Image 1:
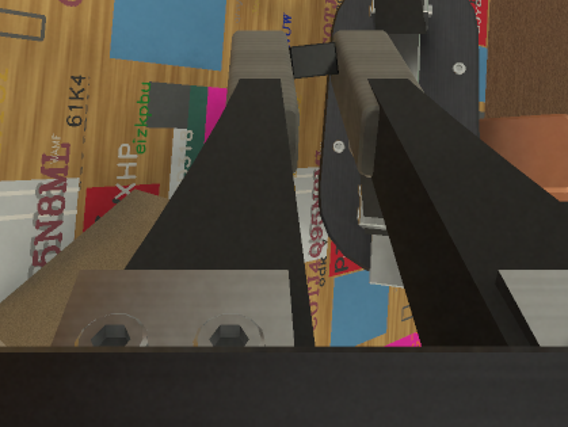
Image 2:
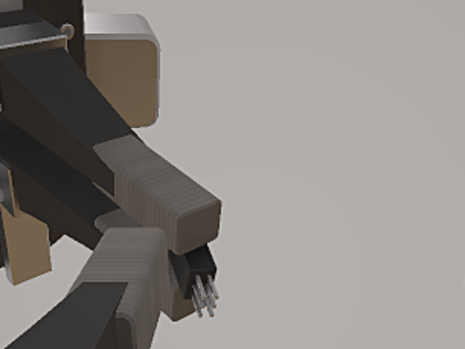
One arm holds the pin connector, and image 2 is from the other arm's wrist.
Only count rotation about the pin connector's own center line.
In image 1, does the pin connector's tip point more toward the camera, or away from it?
Away

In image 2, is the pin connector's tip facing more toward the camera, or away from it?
Toward

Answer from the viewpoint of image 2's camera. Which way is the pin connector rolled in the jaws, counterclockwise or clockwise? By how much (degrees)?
Clockwise, 6 degrees
